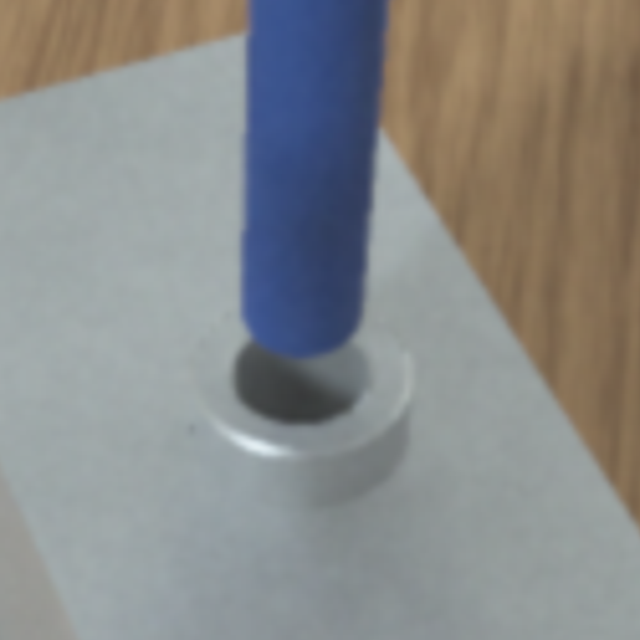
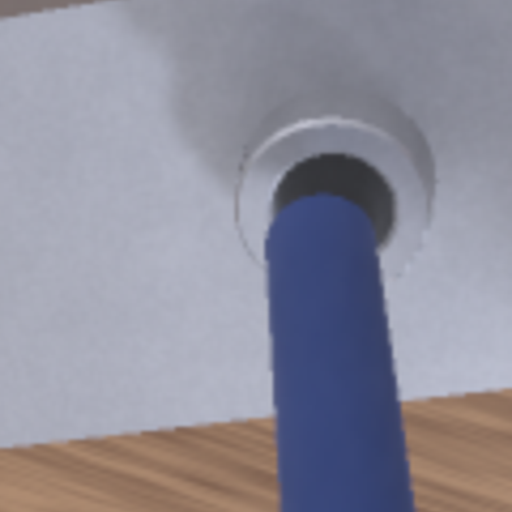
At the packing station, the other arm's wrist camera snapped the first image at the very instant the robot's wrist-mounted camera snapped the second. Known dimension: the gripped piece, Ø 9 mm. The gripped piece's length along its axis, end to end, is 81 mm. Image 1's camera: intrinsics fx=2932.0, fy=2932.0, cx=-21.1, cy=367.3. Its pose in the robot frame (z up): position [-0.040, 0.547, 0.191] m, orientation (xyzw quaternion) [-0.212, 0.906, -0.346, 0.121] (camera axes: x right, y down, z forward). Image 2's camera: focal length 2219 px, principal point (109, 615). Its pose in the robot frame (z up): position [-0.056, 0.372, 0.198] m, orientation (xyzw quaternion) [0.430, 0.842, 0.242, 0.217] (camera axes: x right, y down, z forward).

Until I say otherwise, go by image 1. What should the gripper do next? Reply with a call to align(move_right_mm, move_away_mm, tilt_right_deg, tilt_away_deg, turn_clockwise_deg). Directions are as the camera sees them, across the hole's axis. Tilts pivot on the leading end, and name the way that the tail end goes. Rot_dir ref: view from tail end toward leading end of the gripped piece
align(0.0, -0.5, -1, 7, 0)
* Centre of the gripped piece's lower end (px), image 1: (301, 307)
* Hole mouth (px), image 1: (300, 370)
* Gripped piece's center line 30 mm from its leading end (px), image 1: (317, 30)
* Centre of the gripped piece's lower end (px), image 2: (320, 245)
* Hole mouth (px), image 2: (332, 212)
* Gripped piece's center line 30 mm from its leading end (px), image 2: (340, 444)
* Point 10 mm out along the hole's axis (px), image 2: (322, 269)
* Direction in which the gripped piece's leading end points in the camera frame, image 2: [0.03, -0.60, 0.80]
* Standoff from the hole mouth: 6 mm
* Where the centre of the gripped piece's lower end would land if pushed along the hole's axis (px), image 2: (326, 211)
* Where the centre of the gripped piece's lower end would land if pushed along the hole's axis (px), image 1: (301, 365)
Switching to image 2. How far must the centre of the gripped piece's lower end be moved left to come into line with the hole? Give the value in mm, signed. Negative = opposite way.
0
